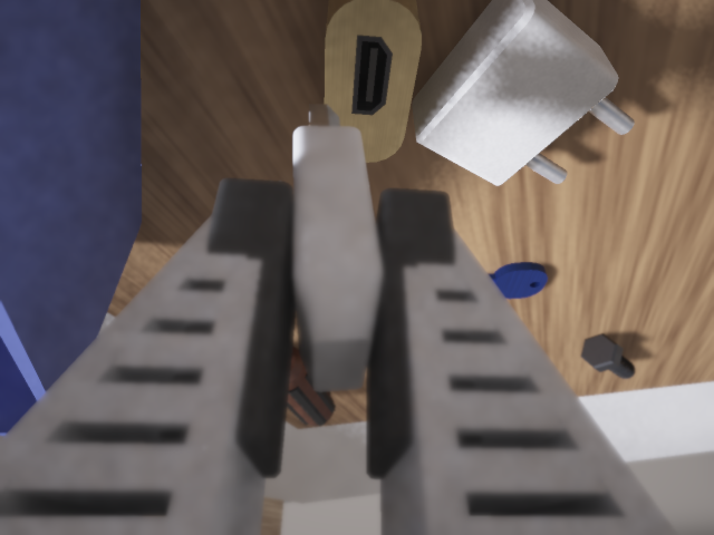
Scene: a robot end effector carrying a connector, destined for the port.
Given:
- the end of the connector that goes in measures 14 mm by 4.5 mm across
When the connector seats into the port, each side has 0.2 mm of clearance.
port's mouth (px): (371, 78)
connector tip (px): (323, 143)
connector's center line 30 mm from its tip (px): (335, 298)
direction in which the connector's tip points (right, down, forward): [-0.11, -0.79, 0.60]
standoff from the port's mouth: 23.4 mm
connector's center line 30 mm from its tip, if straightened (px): (311, 303)
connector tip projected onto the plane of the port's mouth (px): (329, 64)

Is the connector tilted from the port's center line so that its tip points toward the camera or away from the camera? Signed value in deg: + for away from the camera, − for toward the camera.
2

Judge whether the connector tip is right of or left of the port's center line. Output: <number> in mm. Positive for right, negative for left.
-8.1

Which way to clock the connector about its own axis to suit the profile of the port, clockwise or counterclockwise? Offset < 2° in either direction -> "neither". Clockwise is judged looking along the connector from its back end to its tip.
neither

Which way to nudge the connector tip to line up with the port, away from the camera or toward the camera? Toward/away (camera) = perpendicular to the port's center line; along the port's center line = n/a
away
